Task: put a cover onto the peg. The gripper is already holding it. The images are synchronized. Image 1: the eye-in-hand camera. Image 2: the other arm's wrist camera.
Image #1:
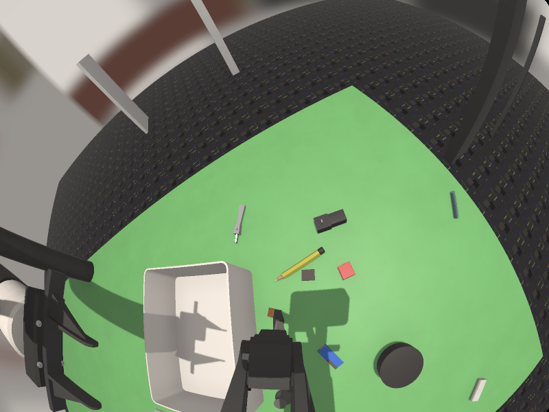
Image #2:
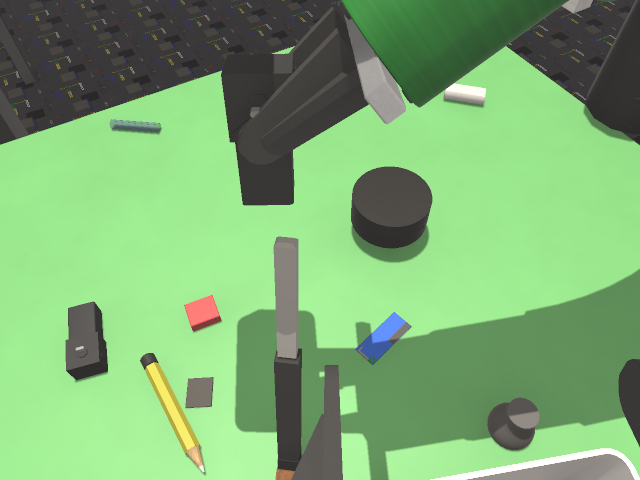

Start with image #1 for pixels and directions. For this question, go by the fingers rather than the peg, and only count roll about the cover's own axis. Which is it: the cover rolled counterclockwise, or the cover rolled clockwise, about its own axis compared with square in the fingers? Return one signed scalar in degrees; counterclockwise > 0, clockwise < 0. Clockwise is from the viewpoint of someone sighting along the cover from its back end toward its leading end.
0
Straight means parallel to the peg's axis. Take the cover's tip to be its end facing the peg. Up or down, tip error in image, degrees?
Down 2°
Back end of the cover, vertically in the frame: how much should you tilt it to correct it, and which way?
2°, down
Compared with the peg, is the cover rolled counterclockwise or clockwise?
counterclockwise
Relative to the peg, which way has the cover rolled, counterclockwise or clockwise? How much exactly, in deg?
counterclockwise, 8°
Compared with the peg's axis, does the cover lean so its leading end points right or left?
right
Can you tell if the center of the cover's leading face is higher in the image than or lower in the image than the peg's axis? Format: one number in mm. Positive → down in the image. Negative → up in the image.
-6
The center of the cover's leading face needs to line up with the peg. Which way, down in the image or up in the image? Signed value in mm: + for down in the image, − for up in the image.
6
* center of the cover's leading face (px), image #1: (272, 343)
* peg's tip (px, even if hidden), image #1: (281, 341)
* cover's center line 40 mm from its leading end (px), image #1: (270, 363)
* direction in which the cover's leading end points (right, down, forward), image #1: [0.04, 0.40, 0.92]
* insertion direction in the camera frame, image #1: [0.02, 0.36, 0.93]
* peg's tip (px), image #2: (286, 240)
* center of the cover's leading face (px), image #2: (269, 193)
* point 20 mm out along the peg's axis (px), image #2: (285, 197)
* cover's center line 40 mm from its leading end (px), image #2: (260, 84)
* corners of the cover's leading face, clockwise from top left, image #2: (246, 182), (294, 181), (293, 205), (242, 206)
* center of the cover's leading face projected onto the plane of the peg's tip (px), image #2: (271, 249)
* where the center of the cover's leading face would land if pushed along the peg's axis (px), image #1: (273, 334)
